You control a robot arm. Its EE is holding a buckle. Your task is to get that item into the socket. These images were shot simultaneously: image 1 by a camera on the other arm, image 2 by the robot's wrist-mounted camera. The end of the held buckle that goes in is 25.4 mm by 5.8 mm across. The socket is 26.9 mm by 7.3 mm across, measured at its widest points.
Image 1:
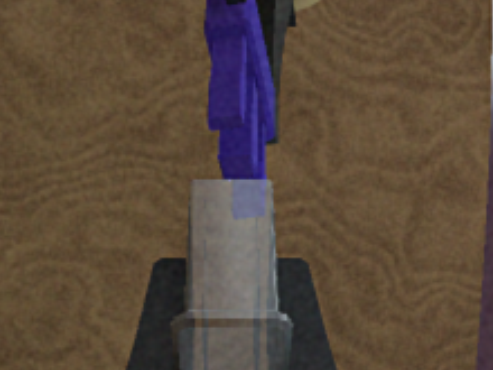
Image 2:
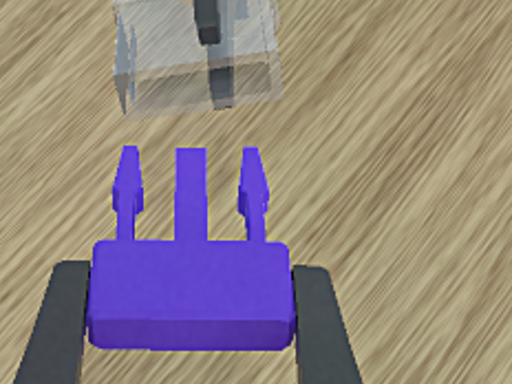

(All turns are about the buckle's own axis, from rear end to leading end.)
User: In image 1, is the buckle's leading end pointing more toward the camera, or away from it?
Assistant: Toward
